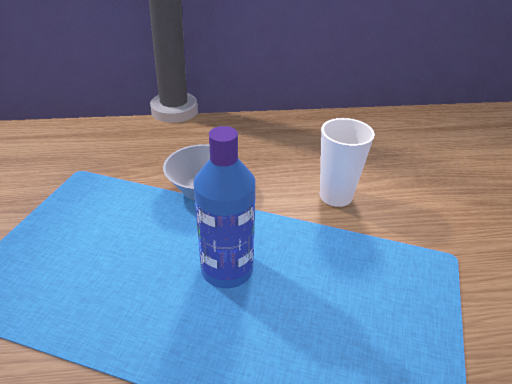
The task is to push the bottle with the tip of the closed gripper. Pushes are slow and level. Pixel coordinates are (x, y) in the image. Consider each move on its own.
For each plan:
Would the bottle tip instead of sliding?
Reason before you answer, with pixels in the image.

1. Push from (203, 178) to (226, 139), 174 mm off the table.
Center of mass: (225, 220)
The push is 174 mm up, and the edge of the base is 32 mm past the center of mass.
Tipping takes table friction over about 0.2, and most tables have more.
Answer: Yes.

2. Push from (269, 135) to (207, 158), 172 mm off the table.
Center of mass: (225, 220)
The push is 172 mm up, and the edge of the base is 32 mm past the center of mass.
Tipping takes table friction over about 0.2, and most tables have more.
Answer: Yes.
